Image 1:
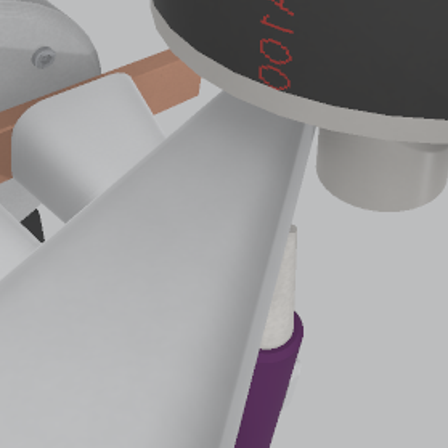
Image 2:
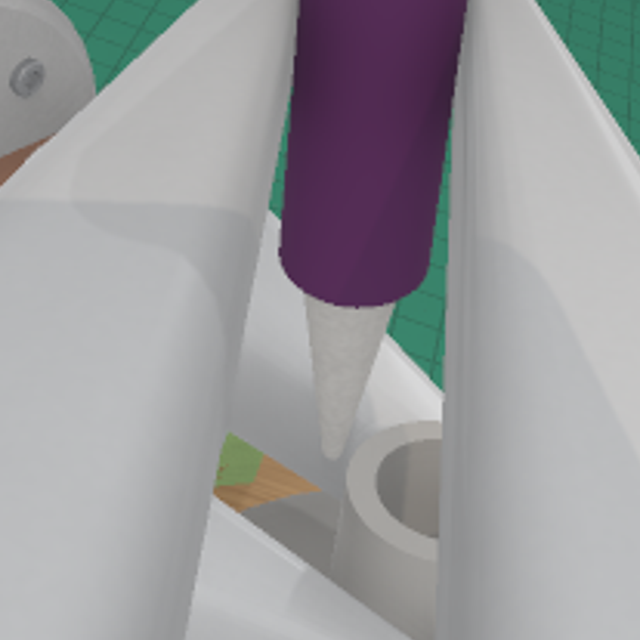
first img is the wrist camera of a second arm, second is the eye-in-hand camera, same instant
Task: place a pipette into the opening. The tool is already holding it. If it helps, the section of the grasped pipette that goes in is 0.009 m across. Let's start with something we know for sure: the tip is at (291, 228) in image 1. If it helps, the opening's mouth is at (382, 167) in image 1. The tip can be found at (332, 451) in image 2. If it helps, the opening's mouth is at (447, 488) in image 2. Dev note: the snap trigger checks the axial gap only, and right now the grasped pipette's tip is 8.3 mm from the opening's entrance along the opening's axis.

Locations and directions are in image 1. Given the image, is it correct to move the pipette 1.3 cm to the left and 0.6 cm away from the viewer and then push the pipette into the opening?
No. That move goes the wrong way. Tilt the pipette's tail end 8° to the right and 3° toward the viewer, pivoting on its tip. Move the pipette 1.3 cm to the right and 0.6 cm away from the viewer. Then push it straight in.
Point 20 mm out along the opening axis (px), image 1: (370, 264)
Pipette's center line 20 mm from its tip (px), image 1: (268, 315)
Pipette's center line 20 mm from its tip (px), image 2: (350, 286)
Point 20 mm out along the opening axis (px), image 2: (481, 318)
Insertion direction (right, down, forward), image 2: [-0.16, 0.92, 0.36]
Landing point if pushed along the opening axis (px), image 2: (320, 522)
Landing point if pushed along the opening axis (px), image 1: (294, 184)

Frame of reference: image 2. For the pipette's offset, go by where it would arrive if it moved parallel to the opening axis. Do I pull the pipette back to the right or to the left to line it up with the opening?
right
